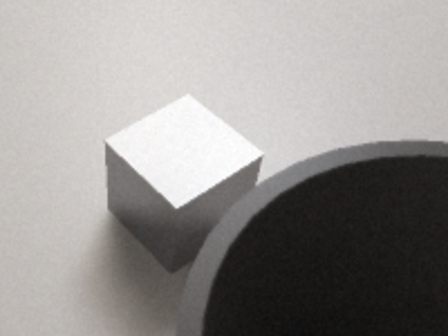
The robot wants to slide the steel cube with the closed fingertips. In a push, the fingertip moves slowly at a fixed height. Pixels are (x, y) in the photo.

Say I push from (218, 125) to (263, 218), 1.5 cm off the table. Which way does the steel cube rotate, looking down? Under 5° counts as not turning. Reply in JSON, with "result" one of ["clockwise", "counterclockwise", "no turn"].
{"result": "clockwise"}
